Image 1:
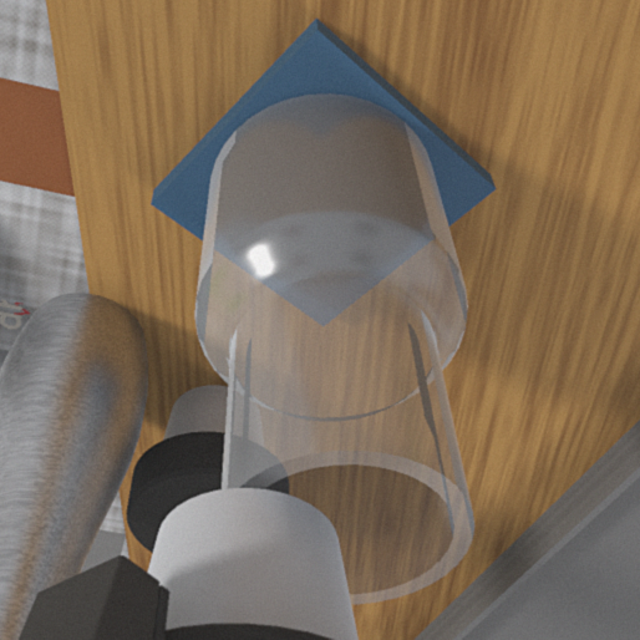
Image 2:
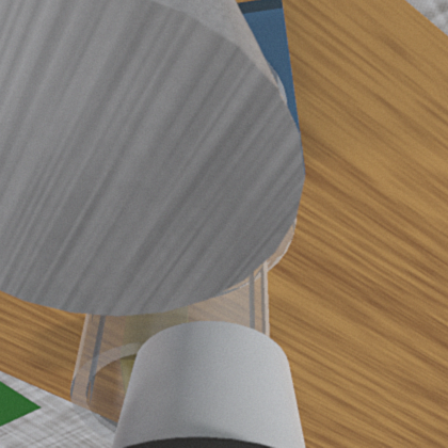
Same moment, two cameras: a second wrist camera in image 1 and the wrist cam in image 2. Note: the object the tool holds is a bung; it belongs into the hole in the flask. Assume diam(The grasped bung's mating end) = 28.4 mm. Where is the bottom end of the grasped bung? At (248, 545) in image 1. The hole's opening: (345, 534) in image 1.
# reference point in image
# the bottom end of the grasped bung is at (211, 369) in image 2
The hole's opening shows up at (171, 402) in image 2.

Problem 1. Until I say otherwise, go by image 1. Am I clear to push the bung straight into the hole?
No. Shift the bung 13.2 mm right and 1.0 mm towards the camera. Then guide it straight in.
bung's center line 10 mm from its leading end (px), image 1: (245, 613)
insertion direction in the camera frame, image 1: [0.03, -0.62, 0.79]
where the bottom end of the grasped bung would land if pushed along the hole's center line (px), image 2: (212, 364)
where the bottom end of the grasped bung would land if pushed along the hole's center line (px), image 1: (248, 539)
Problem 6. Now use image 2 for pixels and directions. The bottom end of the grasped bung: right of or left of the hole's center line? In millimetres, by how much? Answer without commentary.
right, 6.3 mm
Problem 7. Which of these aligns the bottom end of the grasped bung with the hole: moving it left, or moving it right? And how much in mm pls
left, 6.3 mm
